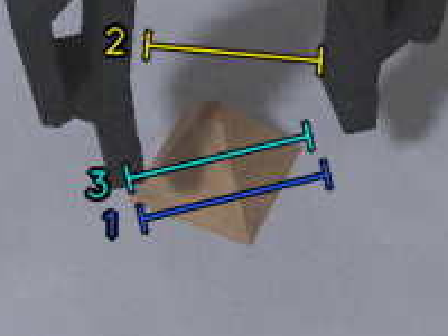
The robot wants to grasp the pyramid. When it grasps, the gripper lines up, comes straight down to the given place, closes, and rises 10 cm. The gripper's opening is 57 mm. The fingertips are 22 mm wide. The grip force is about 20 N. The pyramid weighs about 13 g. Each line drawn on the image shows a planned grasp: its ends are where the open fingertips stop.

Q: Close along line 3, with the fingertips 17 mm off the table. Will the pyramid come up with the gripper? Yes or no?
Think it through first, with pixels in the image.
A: Open fingertips: (128, 178) and (308, 136)
Way in: clear.
The fingers overlap it by 15 mm from their tips.
They meet a corner or a slope.
That's too steep for friction to hold.
Answer: No
